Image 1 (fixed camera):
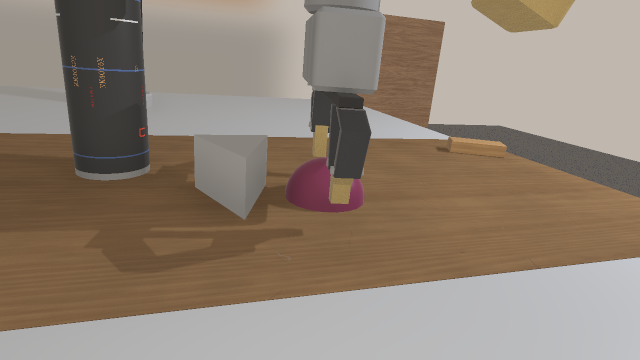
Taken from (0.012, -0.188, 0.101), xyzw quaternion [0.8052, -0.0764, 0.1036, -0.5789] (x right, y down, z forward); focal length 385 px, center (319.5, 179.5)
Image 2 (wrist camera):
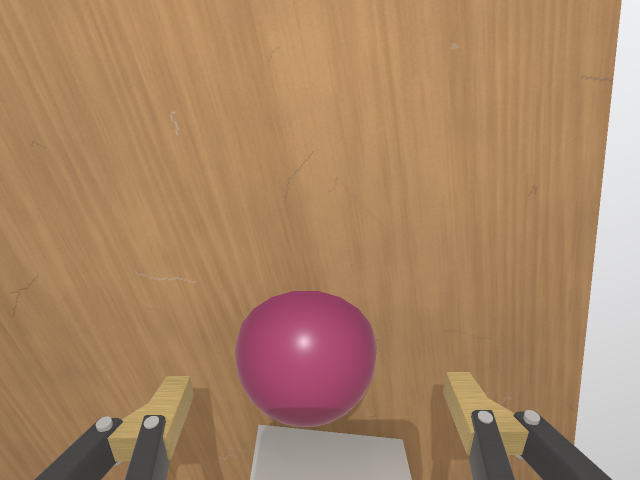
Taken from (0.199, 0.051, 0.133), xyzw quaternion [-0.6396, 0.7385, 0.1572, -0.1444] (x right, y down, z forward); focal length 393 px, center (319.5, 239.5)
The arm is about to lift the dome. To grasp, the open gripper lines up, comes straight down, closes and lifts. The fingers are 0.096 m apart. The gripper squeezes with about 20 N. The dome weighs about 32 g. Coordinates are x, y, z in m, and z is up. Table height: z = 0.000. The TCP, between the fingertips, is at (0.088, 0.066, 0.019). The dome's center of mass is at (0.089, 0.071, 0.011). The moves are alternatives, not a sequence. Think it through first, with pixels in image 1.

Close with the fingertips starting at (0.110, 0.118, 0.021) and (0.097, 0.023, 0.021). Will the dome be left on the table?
Open fingertips: (336, 153) and (359, 192)
Their height above the table: 0.021 m
Way in: clear.
The fingers overlap it by 0.007 m from their tips.
They meet a corner or a slope.
That's too steep for friction to hold.
Answer: Yes.

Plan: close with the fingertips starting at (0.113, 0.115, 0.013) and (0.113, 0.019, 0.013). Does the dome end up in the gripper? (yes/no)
Open fingertips: (339, 163) and (383, 205)
Their height above the table: 0.013 m
Way in: clear.
The fingers overlap it by 0.009 m from their tips.
They meet a corner or a slope.
That's too steep for friction to hold.
Answer: no
